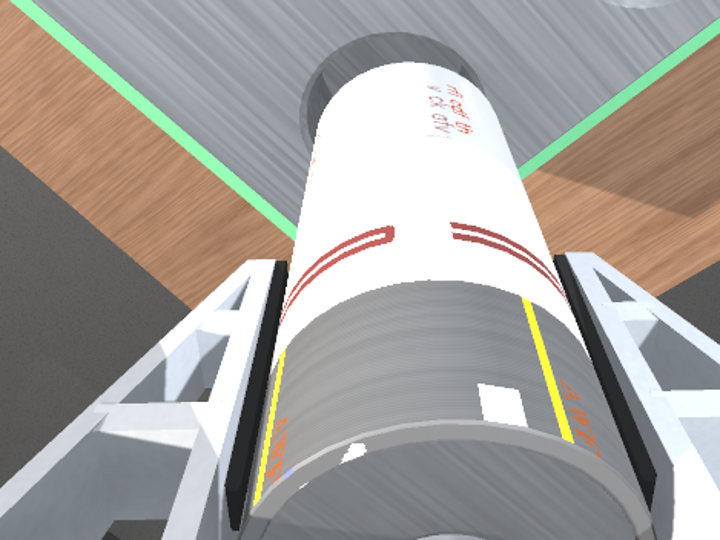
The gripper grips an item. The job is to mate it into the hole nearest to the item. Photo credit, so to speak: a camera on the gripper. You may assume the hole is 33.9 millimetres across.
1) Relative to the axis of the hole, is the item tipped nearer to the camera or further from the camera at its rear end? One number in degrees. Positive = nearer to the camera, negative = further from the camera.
0
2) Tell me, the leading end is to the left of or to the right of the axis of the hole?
Right
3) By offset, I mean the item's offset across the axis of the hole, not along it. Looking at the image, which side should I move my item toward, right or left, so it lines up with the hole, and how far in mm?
Left, 2 mm
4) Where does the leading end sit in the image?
(408, 146)
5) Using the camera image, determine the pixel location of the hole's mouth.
(394, 120)
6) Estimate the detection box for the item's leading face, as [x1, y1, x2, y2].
[316, 61, 500, 222]
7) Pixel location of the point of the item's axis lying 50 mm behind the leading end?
(433, 434)
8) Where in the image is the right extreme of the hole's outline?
(481, 114)
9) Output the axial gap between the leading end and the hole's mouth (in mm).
9 mm
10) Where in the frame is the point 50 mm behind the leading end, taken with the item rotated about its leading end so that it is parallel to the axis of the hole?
(433, 434)
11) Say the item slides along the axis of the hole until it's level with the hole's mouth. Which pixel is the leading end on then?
(406, 121)
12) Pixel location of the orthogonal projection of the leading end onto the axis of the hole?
(395, 145)
